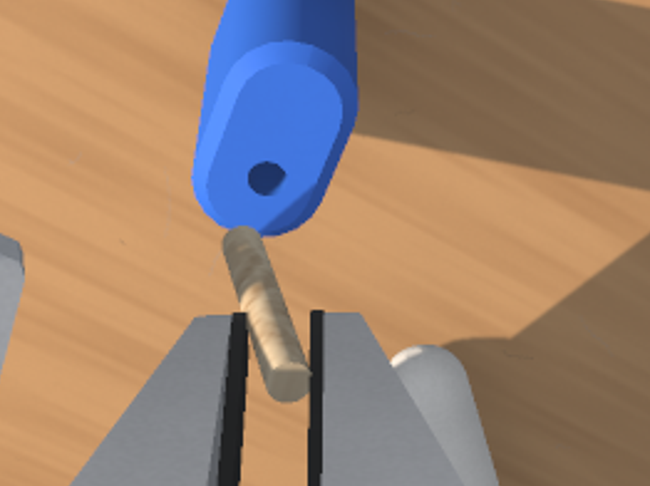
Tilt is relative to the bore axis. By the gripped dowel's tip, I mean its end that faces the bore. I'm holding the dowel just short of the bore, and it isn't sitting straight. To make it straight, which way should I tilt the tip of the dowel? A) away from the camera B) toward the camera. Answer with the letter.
B
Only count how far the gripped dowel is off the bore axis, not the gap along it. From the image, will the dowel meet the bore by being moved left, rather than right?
No
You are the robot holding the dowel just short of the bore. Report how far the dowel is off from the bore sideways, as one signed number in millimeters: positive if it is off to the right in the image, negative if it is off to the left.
-2.5 mm
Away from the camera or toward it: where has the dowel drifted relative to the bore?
Toward it
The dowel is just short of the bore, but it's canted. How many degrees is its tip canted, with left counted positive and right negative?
+11°
